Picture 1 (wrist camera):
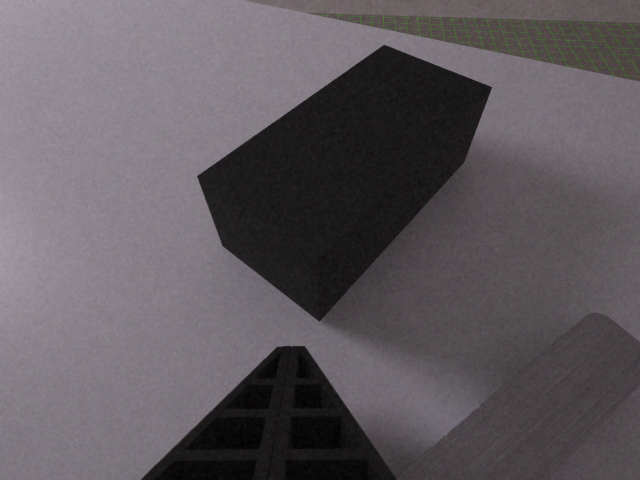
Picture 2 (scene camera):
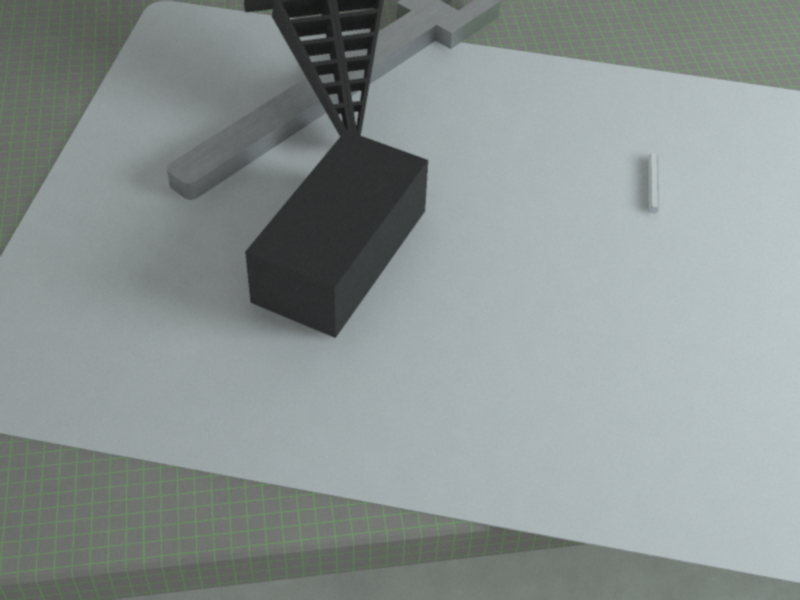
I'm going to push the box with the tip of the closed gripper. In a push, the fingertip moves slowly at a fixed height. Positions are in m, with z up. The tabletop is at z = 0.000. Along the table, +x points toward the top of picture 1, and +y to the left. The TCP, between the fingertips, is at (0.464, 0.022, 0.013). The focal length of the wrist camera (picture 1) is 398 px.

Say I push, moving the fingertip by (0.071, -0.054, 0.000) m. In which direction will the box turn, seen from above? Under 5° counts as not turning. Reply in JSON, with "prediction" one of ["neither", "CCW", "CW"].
{"prediction": "neither"}
